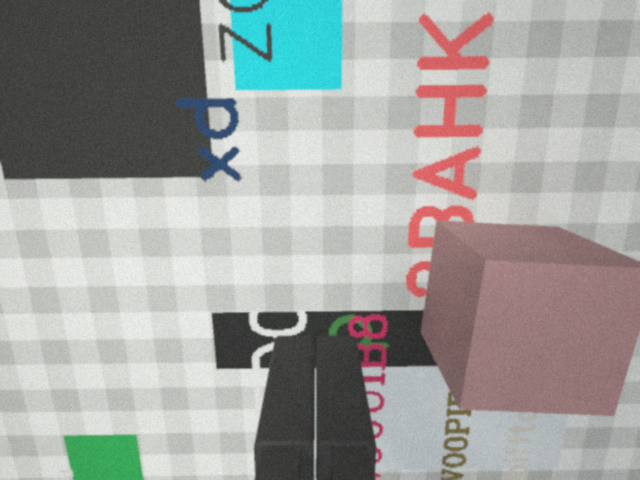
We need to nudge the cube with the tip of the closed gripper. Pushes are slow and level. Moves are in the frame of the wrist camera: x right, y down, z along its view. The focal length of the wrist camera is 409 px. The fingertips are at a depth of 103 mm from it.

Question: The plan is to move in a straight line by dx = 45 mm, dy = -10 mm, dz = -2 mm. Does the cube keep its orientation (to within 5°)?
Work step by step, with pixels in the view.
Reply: The push goes from (315, 350) to (498, 314).
In the view, it goes mostly right.
The center of mass is at (515, 307). Projected to the push's height, it's at (519, 311).
The push's line passes through the center of mass.
Pushing right, through the center of mass, slides it with almost no turn.
Answer: Yes.

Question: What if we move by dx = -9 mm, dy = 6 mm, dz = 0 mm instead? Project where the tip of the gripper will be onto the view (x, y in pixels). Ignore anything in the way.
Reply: (281, 376)

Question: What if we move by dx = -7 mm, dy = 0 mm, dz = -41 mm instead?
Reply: (263, 425)
